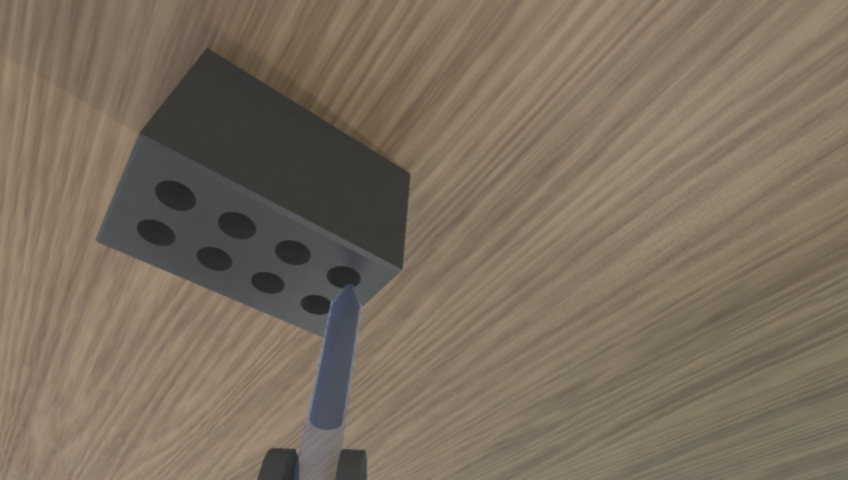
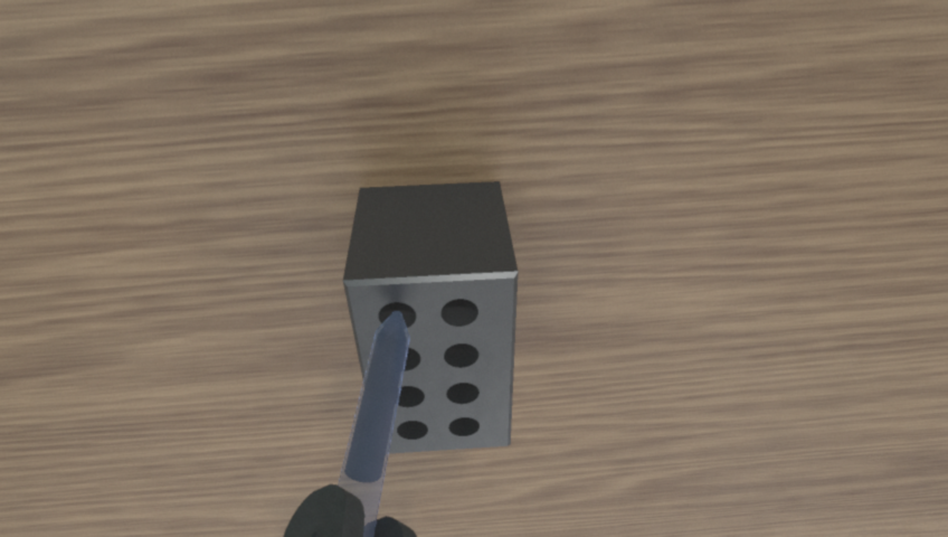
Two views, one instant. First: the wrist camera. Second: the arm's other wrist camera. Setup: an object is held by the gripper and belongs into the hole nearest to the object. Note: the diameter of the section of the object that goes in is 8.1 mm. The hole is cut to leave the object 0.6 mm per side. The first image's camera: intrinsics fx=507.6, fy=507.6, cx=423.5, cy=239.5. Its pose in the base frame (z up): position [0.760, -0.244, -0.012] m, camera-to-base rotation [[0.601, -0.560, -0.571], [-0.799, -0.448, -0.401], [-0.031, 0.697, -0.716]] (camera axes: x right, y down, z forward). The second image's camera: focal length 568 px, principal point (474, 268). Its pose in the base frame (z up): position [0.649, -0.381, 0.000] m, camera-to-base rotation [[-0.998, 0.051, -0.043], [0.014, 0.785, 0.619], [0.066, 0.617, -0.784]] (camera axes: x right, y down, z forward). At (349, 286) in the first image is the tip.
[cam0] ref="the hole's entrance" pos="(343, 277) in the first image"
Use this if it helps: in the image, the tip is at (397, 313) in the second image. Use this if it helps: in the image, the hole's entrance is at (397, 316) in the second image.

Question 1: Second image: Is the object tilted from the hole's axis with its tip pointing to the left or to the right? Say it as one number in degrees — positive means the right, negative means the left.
6

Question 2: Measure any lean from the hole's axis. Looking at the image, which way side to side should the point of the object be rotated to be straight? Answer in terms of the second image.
Left

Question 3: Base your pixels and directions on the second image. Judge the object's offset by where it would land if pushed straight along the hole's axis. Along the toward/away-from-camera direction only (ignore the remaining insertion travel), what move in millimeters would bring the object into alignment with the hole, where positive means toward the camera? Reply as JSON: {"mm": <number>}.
{"mm": -2.4}

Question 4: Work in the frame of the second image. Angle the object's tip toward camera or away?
away
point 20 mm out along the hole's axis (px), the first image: (331, 339)
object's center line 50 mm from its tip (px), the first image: (318, 461)
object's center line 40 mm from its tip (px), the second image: (364, 468)
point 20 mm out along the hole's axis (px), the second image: (393, 379)
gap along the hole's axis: 1.7 mm
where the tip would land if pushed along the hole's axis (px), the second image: (397, 308)
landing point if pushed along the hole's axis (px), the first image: (350, 281)
